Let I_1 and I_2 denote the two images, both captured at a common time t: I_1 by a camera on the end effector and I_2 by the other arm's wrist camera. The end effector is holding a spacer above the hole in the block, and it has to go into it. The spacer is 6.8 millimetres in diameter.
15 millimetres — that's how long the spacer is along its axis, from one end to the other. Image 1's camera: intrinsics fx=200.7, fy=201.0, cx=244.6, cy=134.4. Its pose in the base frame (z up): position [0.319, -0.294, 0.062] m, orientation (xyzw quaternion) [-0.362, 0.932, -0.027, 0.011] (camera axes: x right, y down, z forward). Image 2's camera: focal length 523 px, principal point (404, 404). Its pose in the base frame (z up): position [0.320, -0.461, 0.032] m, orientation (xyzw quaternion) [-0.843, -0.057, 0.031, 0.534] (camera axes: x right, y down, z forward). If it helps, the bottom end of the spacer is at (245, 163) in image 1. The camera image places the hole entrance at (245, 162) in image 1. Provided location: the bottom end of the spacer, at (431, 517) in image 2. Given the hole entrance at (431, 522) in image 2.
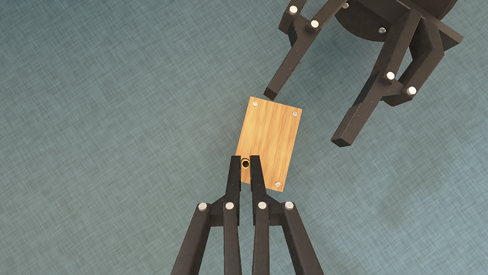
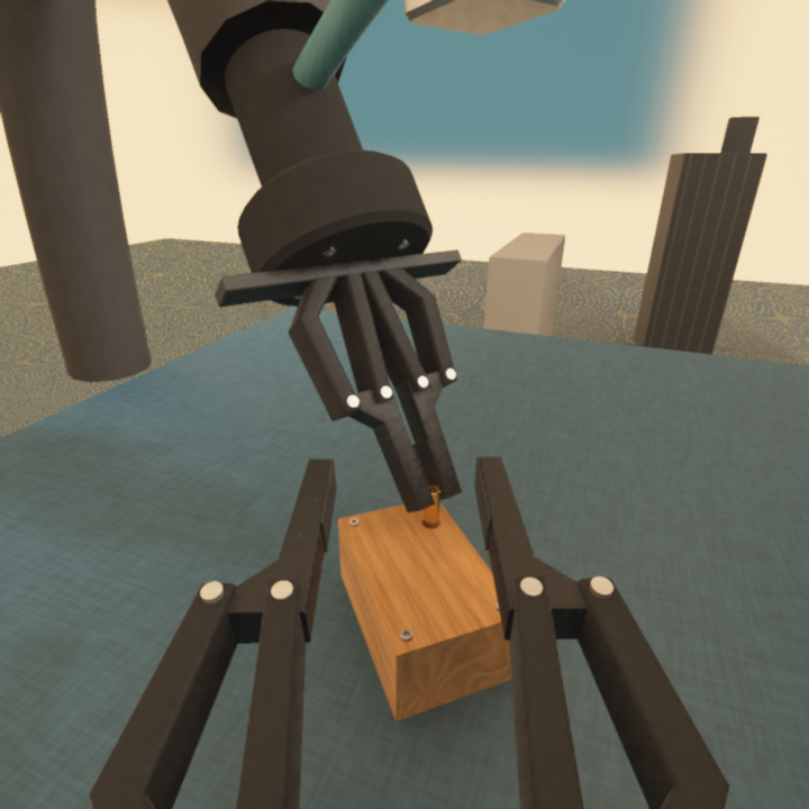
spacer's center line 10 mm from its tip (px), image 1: (245, 163)
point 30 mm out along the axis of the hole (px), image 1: (244, 166)
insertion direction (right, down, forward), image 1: [0.00, 0.06, 1.00]
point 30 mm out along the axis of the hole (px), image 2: (433, 461)
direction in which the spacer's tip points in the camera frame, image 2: [0.00, 0.88, 0.47]
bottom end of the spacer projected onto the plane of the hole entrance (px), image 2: (431, 522)
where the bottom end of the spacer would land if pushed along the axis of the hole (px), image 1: (245, 162)

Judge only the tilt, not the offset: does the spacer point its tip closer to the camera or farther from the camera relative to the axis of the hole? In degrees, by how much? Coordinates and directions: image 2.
3° farther

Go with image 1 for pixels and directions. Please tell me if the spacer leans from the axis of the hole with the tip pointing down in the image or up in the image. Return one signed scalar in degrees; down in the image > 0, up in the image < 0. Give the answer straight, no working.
+2
